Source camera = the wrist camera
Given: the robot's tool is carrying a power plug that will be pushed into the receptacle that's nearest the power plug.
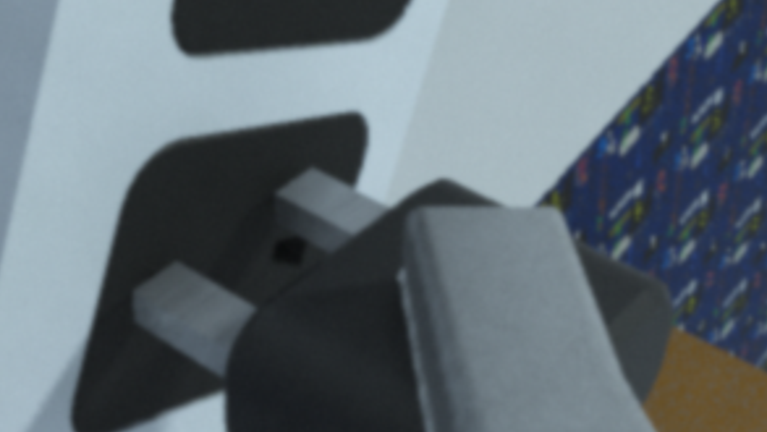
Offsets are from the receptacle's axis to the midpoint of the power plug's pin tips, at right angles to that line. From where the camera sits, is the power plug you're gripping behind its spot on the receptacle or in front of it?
In front
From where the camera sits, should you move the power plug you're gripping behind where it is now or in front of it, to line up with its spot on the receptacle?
Behind
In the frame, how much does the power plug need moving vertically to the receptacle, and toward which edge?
2.6 mm, toward the bottom edge
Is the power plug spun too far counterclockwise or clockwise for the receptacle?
Counterclockwise
